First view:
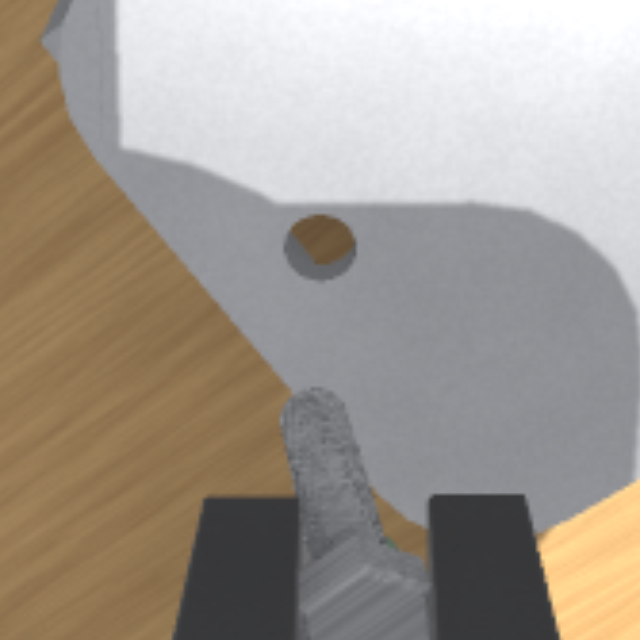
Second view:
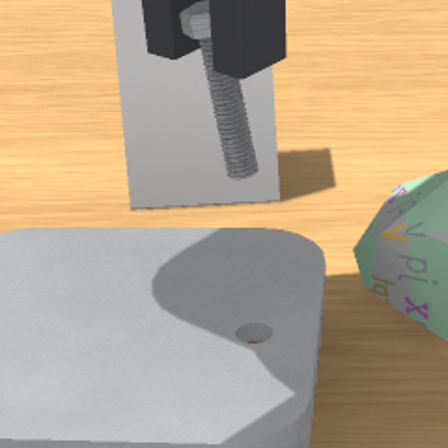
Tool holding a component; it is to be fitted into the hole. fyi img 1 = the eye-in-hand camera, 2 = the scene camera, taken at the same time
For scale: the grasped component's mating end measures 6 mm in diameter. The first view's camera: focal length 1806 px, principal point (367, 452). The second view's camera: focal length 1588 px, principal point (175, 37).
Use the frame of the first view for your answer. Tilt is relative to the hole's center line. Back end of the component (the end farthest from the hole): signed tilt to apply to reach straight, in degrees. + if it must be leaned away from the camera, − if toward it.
3.4°

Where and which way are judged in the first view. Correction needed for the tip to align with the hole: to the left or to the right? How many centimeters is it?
0.00 cm

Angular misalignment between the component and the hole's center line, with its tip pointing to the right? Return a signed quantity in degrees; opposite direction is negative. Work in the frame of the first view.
-7.7

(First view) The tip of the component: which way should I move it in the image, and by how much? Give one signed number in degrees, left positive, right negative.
-7.7°
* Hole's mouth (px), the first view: (320, 248)
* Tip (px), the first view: (313, 417)
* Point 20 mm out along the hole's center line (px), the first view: (316, 340)
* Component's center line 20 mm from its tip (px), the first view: (344, 537)
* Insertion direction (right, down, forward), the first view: [-0.01, -0.52, 0.86]
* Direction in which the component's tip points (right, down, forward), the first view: [-0.14, -0.47, 0.87]
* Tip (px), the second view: (243, 173)
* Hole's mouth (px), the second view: (254, 333)
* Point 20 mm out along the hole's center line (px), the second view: (248, 241)
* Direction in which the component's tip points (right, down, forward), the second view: [0.21, 0.93, 0.30]
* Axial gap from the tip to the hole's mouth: 3.44 cm
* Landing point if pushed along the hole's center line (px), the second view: (253, 333)
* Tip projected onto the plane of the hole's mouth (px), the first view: (320, 247)

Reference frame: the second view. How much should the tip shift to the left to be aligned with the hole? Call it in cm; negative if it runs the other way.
-0.01

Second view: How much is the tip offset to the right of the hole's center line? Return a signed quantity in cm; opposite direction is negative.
-0.01
